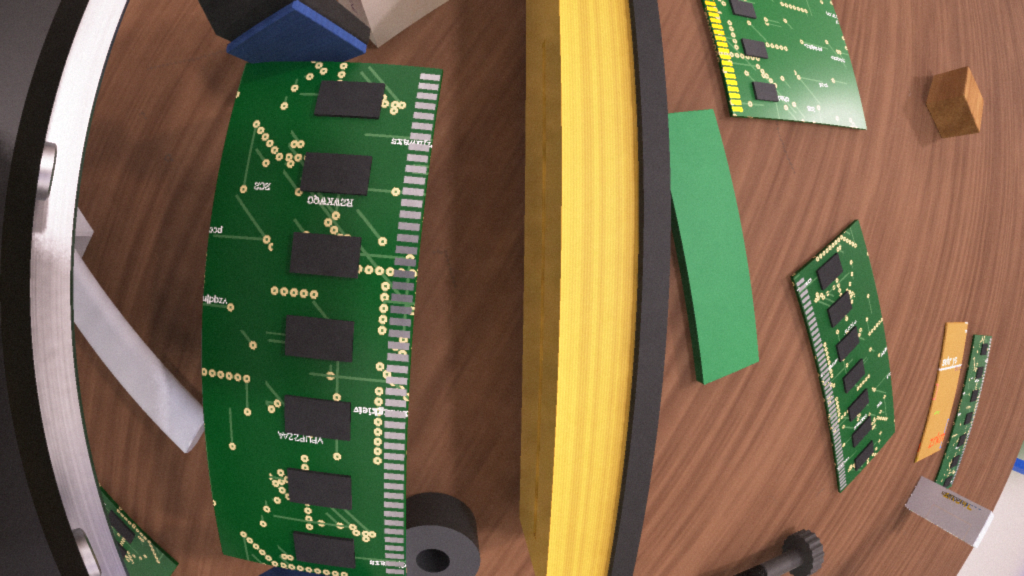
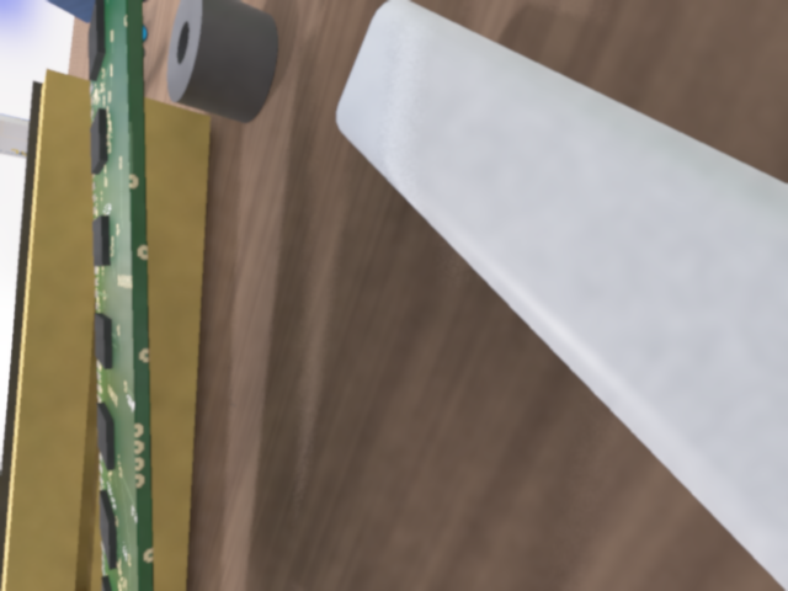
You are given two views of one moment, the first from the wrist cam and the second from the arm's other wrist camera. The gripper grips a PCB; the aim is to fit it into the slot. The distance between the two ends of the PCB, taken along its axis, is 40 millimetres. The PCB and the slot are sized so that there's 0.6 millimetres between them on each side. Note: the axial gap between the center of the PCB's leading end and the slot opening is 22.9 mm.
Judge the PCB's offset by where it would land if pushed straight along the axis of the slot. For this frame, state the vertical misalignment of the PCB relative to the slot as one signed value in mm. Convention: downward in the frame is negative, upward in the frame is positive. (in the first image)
-6 mm
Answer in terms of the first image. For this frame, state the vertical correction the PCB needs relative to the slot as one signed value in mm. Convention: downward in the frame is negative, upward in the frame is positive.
+6 mm
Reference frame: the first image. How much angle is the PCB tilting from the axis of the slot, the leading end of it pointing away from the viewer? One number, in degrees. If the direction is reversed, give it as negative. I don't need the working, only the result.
3
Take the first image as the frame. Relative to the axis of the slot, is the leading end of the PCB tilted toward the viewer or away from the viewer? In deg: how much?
3° away
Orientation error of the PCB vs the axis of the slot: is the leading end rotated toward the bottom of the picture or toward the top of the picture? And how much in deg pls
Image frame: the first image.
5° down
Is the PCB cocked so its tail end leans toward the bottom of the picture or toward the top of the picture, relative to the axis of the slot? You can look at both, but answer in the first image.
up
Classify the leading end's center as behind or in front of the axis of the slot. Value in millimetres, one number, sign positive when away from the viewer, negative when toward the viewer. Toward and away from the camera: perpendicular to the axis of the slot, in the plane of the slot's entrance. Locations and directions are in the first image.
-2
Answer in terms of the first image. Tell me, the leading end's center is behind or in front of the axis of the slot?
in front
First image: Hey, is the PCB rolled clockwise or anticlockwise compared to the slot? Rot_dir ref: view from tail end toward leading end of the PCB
anticlockwise
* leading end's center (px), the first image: (412, 342)
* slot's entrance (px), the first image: (542, 306)
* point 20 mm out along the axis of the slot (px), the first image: (429, 306)
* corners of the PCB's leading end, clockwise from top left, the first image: (441, 81), (406, 573), (406, 568), (441, 84)
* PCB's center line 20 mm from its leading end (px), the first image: (299, 331)
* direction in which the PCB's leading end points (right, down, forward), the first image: [0.98, 0.09, 0.18]
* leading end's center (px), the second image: (101, 331)
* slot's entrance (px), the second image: (98, 356)
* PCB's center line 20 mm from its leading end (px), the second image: (117, 345)
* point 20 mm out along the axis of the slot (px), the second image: (116, 362)
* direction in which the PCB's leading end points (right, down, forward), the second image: [-0.60, -0.04, 0.80]
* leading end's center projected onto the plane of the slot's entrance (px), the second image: (83, 329)
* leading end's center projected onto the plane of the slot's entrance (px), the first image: (545, 341)
